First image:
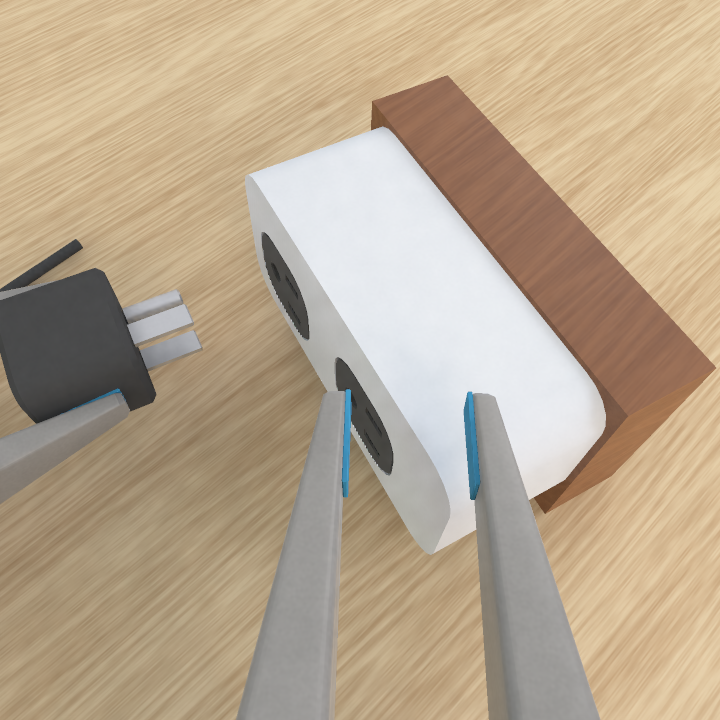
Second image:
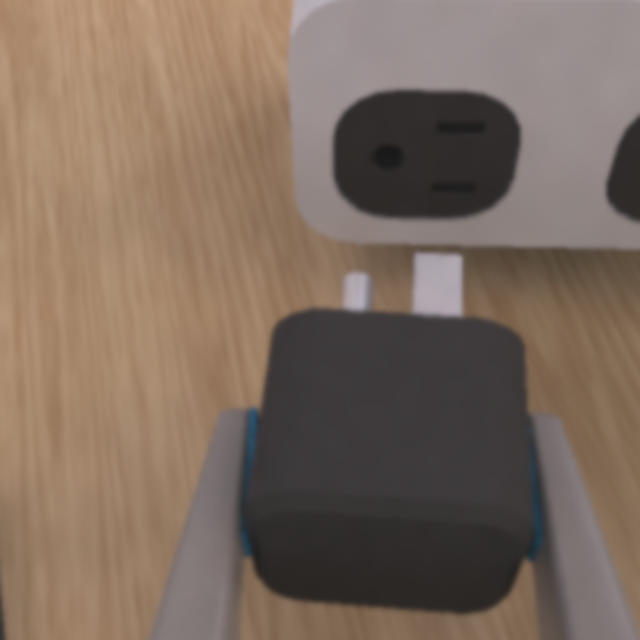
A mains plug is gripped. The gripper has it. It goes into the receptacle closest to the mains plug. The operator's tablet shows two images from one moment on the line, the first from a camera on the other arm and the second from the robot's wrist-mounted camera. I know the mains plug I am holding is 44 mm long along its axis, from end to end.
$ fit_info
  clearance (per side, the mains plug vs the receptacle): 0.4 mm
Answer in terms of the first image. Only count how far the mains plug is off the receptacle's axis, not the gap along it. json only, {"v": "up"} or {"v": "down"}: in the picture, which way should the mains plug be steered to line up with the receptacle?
{"v": "down"}

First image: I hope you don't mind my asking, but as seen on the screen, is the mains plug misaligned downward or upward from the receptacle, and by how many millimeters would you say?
Upward, 3.5 mm

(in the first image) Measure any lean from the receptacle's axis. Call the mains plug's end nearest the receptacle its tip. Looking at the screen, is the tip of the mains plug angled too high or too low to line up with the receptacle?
Too low

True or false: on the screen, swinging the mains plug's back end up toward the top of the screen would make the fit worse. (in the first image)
True

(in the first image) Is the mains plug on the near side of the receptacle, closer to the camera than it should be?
No

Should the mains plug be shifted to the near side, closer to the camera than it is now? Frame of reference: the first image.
Yes
